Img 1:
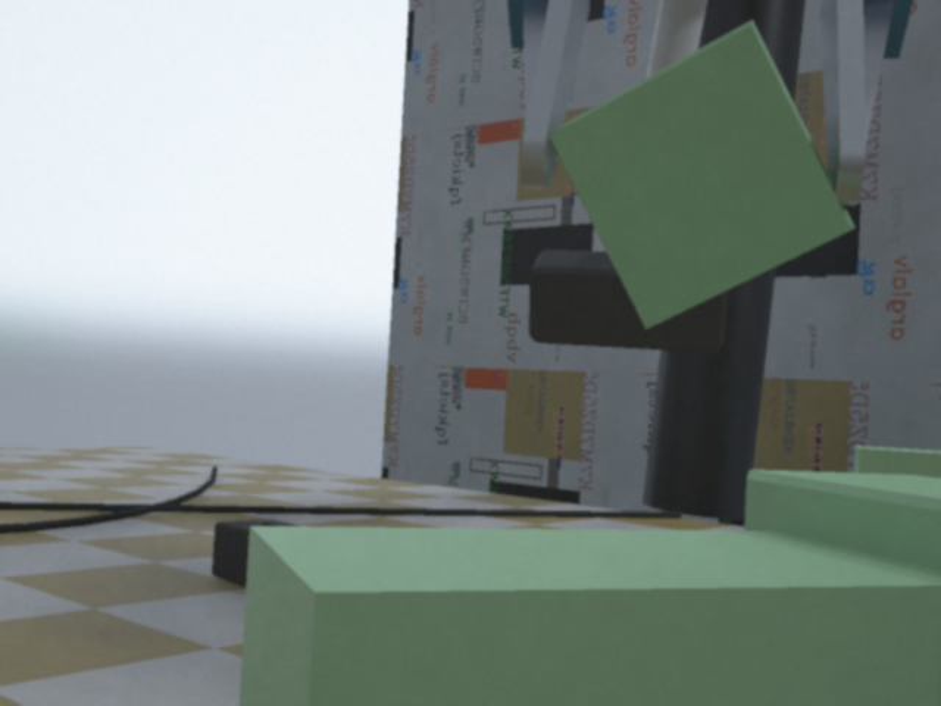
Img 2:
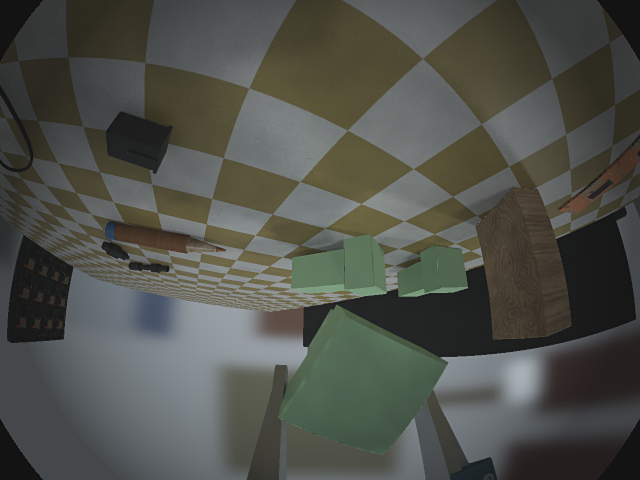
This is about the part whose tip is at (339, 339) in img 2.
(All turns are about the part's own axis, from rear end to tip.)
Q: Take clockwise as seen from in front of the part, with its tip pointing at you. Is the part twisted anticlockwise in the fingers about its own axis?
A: yes
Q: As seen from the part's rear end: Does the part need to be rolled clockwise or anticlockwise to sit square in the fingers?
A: anticlockwise
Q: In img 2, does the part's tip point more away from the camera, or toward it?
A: away
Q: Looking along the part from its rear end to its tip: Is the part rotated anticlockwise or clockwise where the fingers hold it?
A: clockwise
